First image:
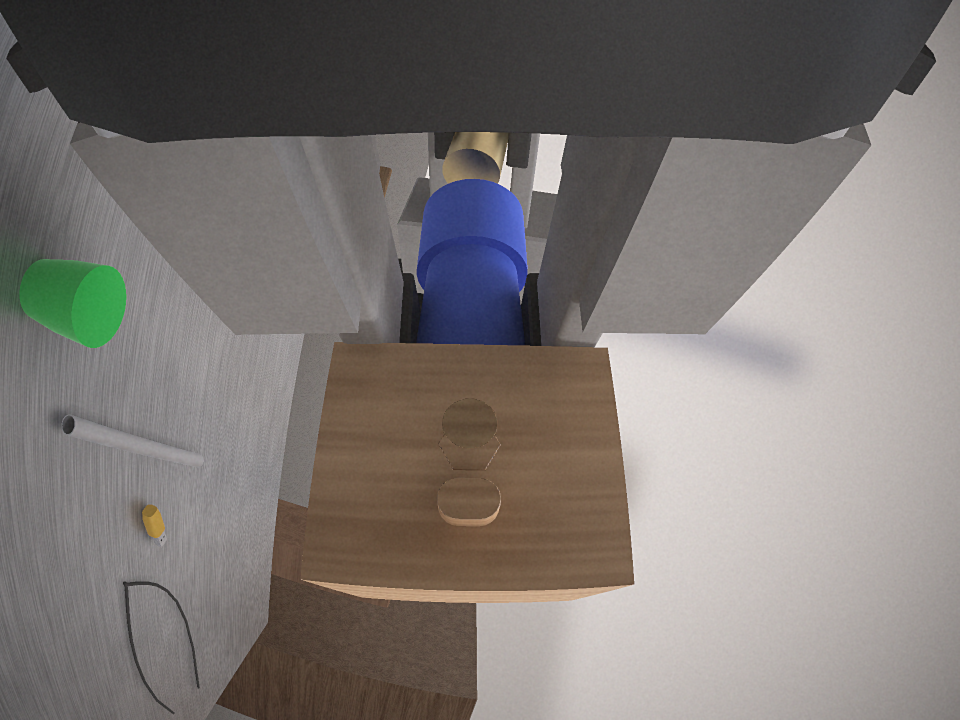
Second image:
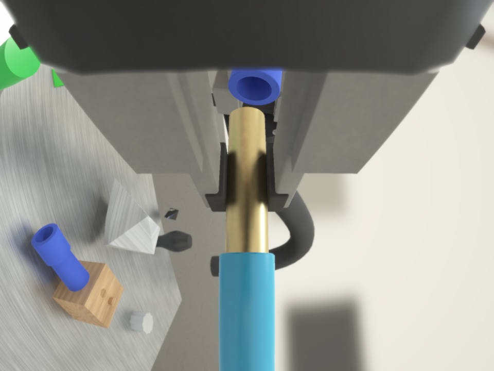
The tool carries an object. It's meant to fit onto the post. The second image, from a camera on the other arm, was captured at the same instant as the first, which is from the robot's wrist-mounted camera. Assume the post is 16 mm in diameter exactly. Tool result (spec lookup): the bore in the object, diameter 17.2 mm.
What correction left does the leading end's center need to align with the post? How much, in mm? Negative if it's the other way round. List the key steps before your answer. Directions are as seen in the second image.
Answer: Leading end at (253, 89), post at (246, 117)
Gap along the axis ≈ 15.6 mm
Pushed straight on, it lands at (254, 114)
Its miss has a component of 7.4 px right
Scale that way ≈ 2.24 px/mm
Offset = 7.4 / 2.24 = 3.3 mm
=> 3.3

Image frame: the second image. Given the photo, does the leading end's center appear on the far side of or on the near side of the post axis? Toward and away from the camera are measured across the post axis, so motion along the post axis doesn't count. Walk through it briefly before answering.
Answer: The second image: leading end at (253, 89), post at (246, 117)
The first image: leading end at (473, 217), post at (471, 172)
Let g be the gap along the axis, d the offset away from the second image's camera, and s the offset to the right in the second image
s ≈ 3.3 mm
In the second image it looks 14.0 mm out along the axis: 0.81 g - 0.59 d + 0.01 s = 14.0
In the first image it looks 10.7 mm out along the axis: 0.6 g - 0.78 d - 0.15 s = 10.7
Solving: g = 15.4 mm, d = -2.5 mm
=> near side
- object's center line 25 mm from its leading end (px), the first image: (471, 293)
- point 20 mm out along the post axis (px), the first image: (457, 220)
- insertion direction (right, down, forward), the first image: [0.16, -0.84, 0.52]
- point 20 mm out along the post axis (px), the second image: (246, 85)
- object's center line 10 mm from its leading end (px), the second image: (256, 75)
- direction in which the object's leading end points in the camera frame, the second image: [-0.15, 0.93, -0.34]
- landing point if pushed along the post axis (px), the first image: (482, 180)

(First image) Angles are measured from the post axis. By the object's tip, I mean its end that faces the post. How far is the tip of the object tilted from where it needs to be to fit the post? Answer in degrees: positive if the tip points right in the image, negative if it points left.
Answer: -9°

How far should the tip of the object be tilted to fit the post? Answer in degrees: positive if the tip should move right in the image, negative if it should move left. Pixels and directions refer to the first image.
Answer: +9°
